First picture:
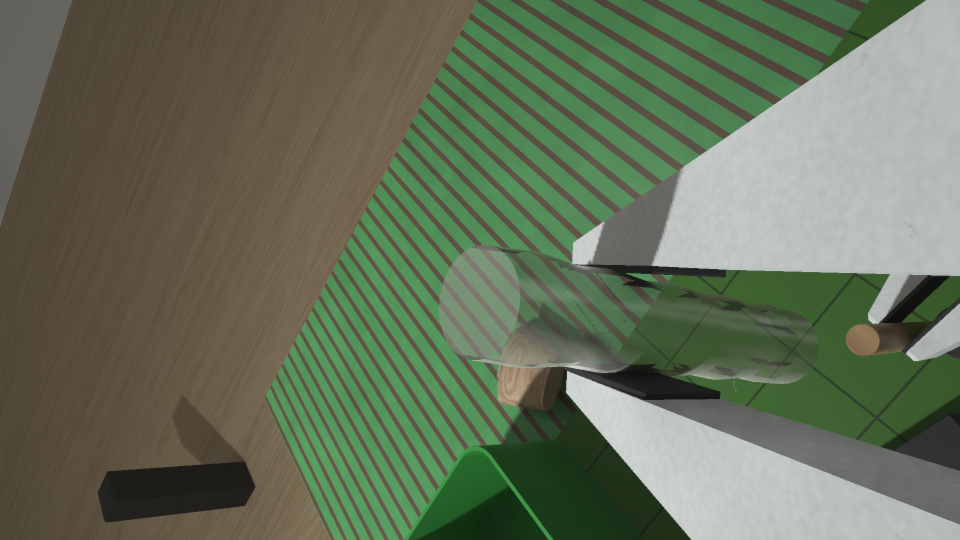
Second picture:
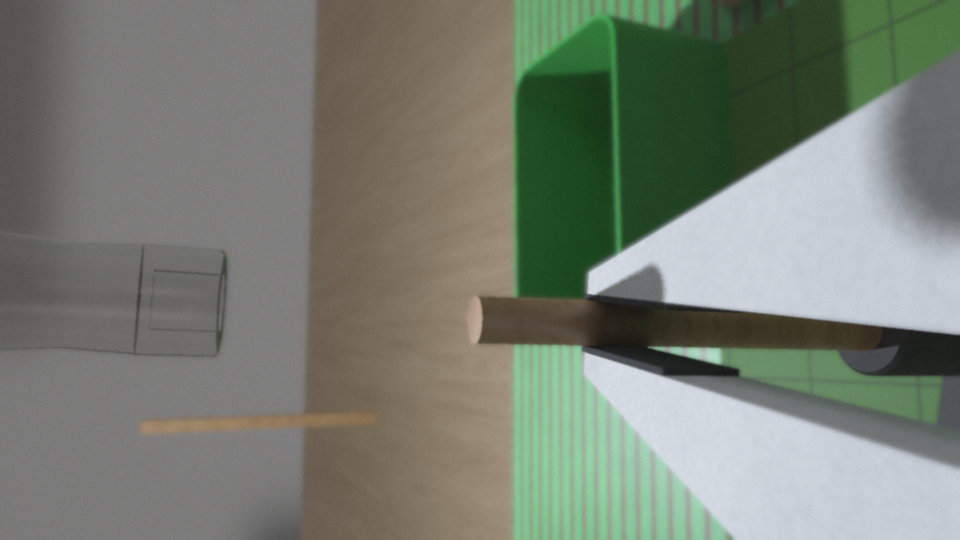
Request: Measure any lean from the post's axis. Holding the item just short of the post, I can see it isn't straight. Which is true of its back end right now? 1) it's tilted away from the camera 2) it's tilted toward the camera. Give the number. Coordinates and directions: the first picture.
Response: 2

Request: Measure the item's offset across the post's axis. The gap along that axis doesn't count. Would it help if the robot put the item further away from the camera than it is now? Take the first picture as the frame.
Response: No

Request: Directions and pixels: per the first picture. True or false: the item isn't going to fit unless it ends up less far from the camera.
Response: True

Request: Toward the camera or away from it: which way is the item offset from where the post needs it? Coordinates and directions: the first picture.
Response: Away

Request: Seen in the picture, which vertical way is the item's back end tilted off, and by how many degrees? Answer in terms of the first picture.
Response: Up, 5°

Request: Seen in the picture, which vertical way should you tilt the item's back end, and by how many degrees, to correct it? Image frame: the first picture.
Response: Down, 5°
